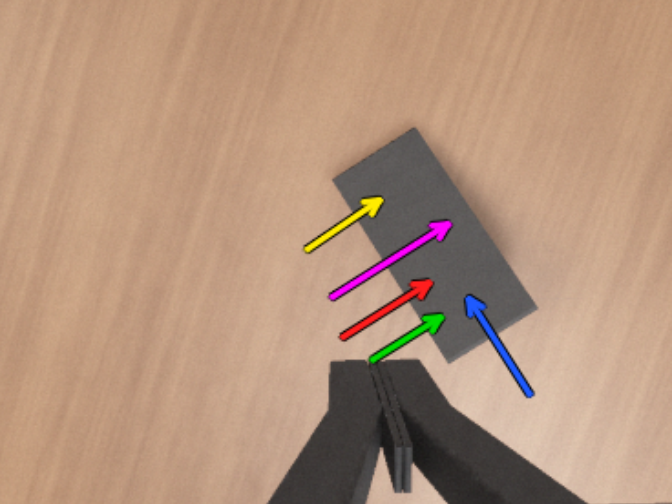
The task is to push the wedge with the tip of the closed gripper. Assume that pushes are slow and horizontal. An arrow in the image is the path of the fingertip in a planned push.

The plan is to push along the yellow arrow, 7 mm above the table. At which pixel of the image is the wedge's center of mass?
(442, 260)

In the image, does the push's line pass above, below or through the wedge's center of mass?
Above it

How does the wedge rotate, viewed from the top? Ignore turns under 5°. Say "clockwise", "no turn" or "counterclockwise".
clockwise
